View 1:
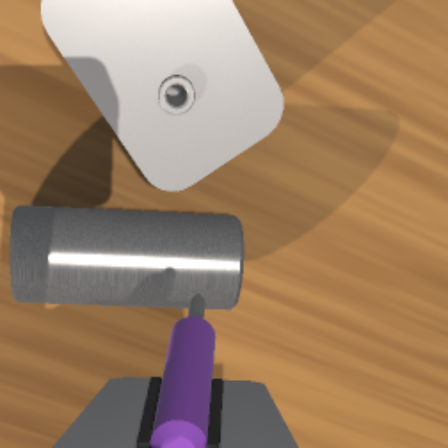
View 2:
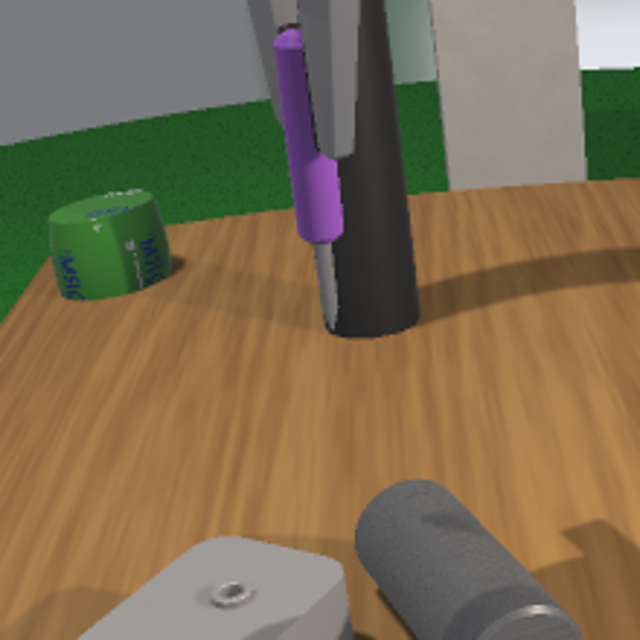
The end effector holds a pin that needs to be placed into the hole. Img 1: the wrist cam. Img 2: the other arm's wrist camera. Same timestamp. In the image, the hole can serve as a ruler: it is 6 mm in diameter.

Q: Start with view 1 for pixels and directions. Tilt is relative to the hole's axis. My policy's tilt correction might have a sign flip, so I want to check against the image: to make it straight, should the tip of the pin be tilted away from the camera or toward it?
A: The tip should be tilted toward the camera.

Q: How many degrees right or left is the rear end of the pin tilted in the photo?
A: 7.7° left.

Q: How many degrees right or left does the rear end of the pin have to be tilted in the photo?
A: 7.7° right.

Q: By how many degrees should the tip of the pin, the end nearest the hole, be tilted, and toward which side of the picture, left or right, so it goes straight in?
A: 7.7° to the left

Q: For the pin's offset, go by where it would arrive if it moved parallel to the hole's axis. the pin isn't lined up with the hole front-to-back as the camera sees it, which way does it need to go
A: forward, toward the camera

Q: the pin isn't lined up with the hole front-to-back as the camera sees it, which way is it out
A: back, away from the camera

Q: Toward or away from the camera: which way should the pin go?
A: Toward the camera
